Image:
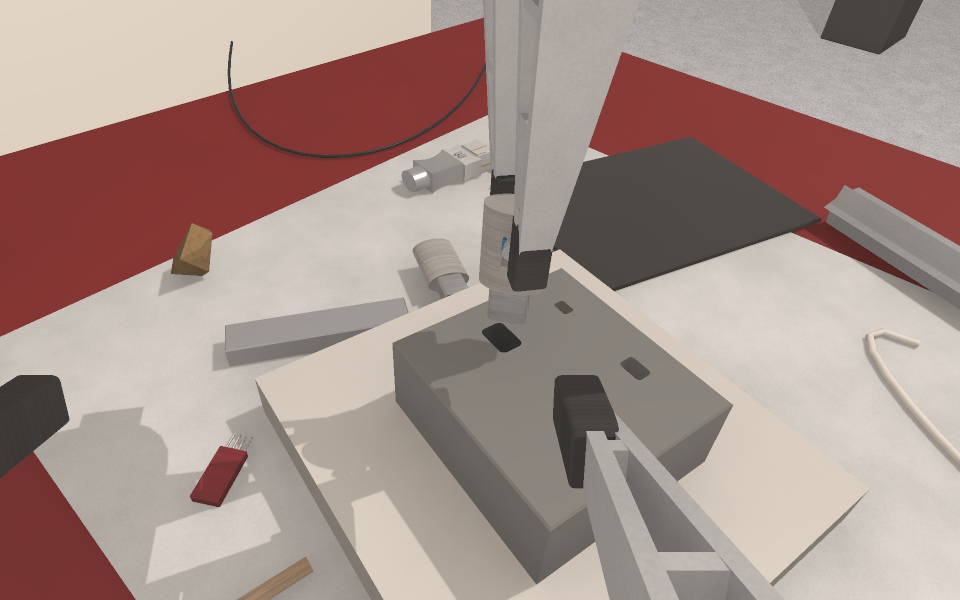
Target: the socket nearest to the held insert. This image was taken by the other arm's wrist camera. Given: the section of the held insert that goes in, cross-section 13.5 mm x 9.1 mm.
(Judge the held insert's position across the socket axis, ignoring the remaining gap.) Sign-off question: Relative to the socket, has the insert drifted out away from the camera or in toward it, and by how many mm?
In toward the camera, 2.3 mm
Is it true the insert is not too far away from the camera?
Yes
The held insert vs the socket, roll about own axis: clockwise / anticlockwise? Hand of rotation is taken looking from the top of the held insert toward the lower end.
anticlockwise
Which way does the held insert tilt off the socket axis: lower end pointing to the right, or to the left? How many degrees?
0°
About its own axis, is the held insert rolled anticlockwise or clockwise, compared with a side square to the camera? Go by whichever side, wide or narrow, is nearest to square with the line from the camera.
clockwise
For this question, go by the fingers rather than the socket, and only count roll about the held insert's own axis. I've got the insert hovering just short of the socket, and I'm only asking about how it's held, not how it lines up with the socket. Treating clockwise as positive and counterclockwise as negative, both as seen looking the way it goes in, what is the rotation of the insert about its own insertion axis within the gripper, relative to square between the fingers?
23°
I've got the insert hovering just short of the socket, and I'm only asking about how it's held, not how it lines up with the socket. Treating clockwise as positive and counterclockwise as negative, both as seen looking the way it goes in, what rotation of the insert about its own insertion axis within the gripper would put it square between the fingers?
-23°
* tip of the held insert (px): (507, 313)
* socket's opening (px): (501, 337)
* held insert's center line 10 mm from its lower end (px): (510, 291)
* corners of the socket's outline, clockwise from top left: (479, 331), (500, 321), (523, 343), (502, 354)
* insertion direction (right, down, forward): [-0.04, 0.75, 0.66]
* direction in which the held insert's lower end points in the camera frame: [-0.04, 0.75, 0.66]
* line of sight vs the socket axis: 45°
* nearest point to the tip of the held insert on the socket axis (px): (504, 309)
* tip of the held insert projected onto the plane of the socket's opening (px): (504, 342)
